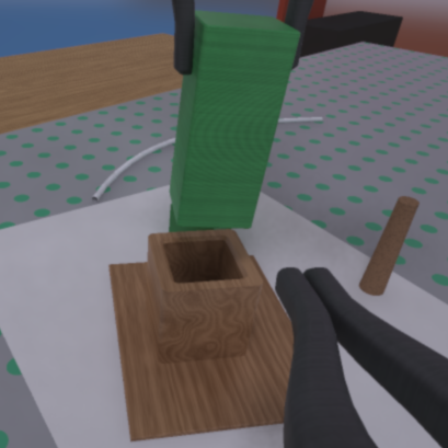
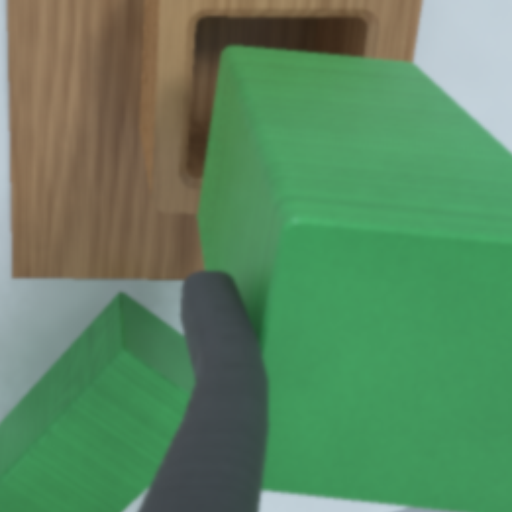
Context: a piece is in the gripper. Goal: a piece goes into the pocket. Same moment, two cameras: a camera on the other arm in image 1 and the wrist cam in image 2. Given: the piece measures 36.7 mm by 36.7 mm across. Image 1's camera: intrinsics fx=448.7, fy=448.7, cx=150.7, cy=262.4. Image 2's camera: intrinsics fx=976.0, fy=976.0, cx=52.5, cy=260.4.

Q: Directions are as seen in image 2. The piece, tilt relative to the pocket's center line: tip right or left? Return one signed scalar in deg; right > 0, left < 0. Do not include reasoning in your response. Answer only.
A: +3
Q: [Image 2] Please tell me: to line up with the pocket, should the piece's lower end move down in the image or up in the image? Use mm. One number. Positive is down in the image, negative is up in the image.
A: 0
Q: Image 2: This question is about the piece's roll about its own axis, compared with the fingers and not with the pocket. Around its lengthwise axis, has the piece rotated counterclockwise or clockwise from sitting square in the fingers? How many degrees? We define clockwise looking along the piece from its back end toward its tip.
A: 4 degrees clockwise
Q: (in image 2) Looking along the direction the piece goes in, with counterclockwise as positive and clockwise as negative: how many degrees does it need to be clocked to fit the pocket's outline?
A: 4°
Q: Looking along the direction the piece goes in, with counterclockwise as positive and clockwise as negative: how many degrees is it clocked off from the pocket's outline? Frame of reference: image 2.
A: -4°
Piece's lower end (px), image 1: (208, 209)
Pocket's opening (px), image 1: (201, 257)
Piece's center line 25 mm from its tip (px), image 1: (216, 163)
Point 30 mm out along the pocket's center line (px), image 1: (207, 210)
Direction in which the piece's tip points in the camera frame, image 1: [-0.08, 0.80, 0.59]
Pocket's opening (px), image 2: (275, 103)
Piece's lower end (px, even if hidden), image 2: (303, 146)
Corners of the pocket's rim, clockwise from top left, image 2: (196, 17), (371, 18), (349, 182), (186, 181)
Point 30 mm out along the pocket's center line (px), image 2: (302, 145)
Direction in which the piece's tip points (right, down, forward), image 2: [0.08, -0.42, 0.91]
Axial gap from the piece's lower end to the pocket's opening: 31 mm
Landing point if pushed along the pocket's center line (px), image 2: (275, 103)
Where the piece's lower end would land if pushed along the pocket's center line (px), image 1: (202, 257)
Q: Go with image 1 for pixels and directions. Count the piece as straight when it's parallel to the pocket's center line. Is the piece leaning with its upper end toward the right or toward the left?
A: Its upper end is leaning toward the right.
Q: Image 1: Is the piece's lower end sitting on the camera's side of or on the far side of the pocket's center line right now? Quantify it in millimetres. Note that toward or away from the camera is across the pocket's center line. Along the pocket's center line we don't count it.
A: 0 mm
